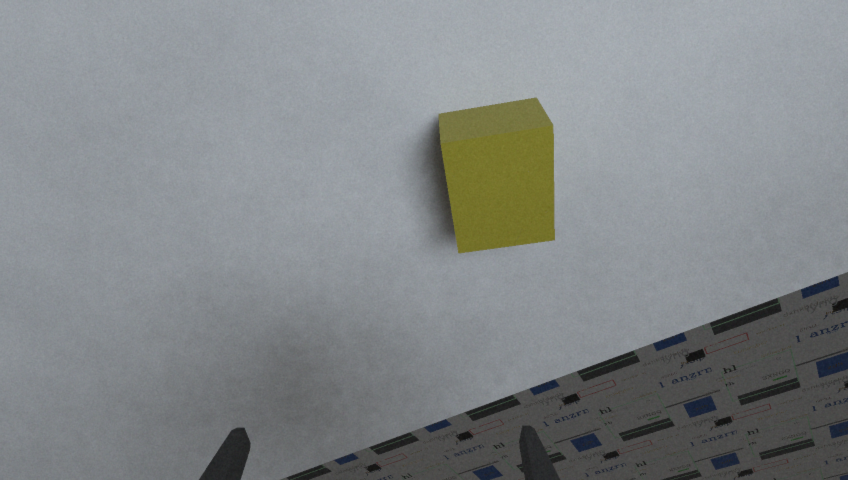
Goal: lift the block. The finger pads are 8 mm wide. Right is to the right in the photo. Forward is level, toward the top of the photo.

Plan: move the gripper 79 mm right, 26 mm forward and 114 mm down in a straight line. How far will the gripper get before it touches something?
About 112 mm
